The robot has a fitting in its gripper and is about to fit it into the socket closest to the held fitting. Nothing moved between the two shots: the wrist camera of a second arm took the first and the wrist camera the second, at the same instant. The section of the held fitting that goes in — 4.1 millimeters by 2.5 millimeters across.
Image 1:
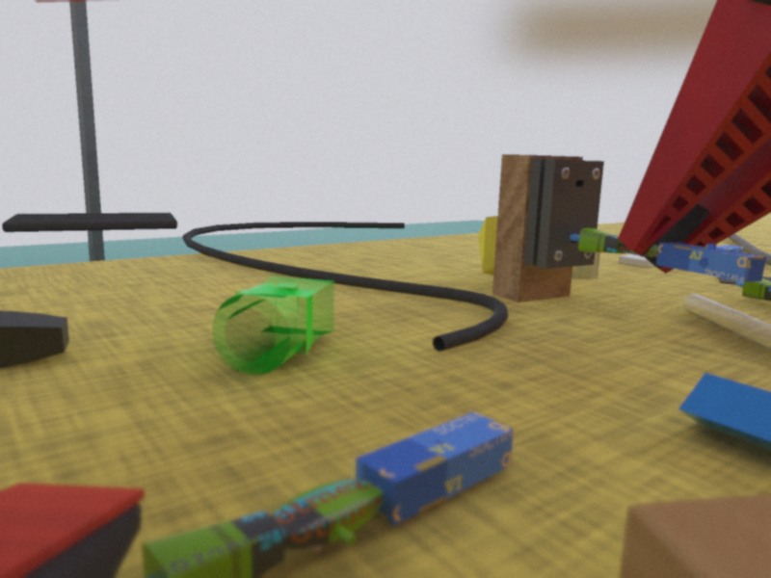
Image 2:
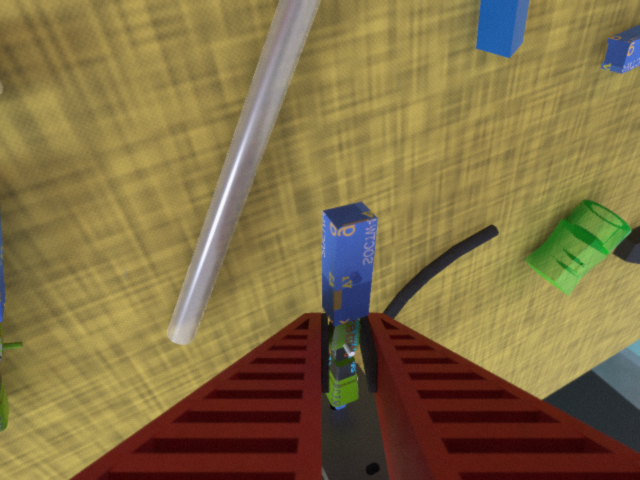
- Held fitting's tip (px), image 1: (573, 237)
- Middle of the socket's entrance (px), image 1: (574, 239)
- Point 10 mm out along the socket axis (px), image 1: (592, 242)
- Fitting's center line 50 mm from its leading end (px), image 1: (678, 255)
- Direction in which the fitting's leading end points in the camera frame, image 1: [-0.49, -0.20, 0.85]
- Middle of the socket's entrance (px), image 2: (336, 405)
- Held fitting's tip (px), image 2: (340, 405)
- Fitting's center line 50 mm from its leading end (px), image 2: (345, 299)
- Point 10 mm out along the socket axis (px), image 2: (337, 387)
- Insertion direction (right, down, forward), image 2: [0.00, 0.81, 0.59]
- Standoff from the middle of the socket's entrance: 0.1 mm
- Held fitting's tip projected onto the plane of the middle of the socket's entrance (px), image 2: (340, 405)
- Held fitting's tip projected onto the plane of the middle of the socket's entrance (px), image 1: (572, 237)

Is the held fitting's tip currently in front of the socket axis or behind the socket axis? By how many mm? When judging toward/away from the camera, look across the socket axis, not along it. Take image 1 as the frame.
In front, 1.2 mm

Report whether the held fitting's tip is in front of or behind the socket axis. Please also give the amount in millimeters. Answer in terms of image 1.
In front, 1.2 mm

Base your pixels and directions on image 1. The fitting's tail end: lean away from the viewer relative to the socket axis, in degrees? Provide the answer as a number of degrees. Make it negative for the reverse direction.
0

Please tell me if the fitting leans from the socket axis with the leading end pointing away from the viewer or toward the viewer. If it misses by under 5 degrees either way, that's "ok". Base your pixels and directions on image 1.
ok

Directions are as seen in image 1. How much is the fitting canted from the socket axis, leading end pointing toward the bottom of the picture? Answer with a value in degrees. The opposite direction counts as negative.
0

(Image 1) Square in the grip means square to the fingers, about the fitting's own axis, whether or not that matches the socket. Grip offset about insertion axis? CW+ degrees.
-23°

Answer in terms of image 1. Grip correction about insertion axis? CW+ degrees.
+23°

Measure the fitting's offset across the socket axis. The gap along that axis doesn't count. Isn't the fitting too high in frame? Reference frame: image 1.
Yes

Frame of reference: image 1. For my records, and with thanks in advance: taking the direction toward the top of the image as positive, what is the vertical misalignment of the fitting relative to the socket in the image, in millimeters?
+0.6 mm

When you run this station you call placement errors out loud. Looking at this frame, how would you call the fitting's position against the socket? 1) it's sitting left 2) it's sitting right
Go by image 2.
2
